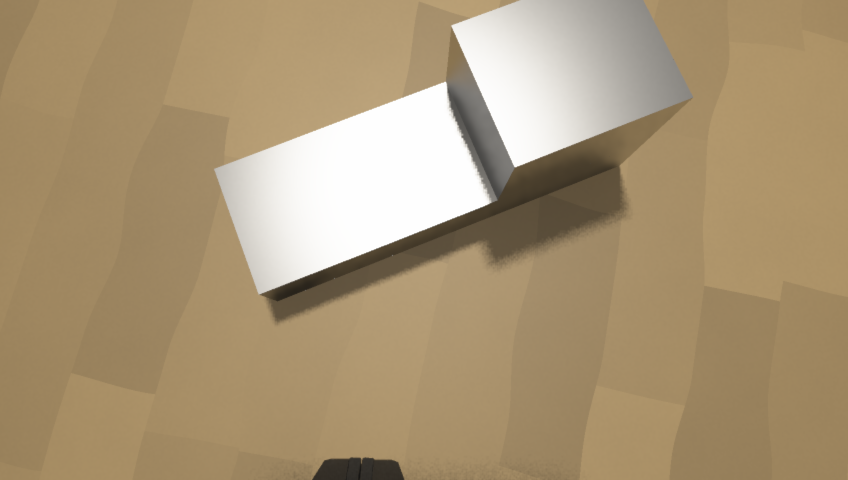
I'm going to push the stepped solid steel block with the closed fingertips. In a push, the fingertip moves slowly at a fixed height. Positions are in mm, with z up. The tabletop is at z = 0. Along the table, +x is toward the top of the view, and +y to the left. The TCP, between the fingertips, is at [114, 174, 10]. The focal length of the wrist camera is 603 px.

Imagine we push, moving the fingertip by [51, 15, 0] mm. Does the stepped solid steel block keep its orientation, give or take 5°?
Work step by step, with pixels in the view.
The push goes from [362, 471] to [294, 207].
In the view, it goes mostly up.
The center of mass is at [471, 142]. Projected to the push's height, it's at [469, 148].
The push's line passes left of the center of mass.
Pushing up, left of the center of mass, turns it clockwise.
Answer: No
